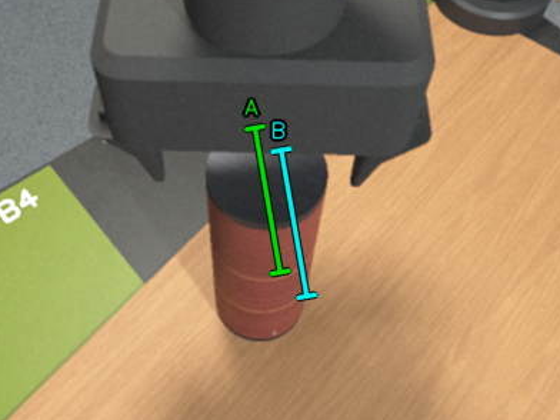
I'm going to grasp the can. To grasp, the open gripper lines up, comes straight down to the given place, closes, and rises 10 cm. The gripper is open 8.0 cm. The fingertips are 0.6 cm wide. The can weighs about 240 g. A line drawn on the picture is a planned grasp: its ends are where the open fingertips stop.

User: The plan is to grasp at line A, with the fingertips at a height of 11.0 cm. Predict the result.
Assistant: It's held firmly, and lifts cleanly.
